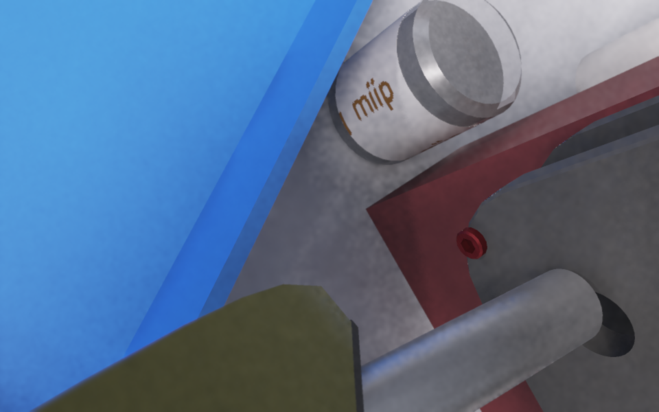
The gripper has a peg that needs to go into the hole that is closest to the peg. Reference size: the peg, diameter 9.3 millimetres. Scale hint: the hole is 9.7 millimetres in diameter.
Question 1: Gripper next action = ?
Tilt the peg's back end 10° right and 6° to the far side, pivoting on its tip. Shift the peg 3.8 mm right and 1.7 mm to the far side. Then push it straight in.
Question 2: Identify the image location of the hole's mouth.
(596, 323)
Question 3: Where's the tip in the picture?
(568, 305)
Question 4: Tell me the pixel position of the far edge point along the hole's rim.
(577, 341)
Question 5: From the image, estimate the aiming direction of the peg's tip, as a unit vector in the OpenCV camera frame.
[0.80, -0.26, 0.54]
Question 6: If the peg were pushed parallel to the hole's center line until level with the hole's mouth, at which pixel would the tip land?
(578, 294)
